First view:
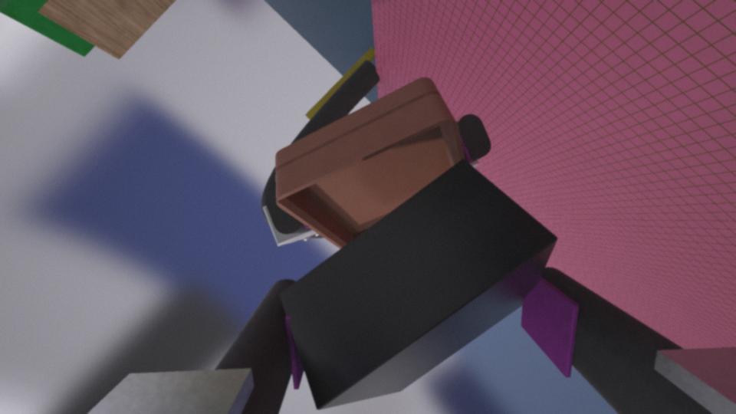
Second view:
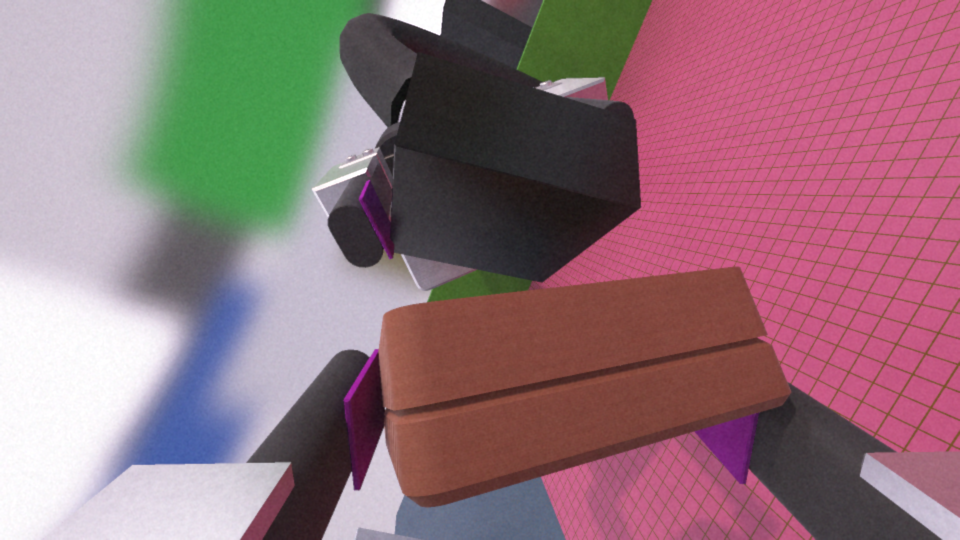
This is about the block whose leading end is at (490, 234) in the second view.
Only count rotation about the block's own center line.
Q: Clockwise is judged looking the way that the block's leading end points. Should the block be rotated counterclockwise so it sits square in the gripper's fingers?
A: No
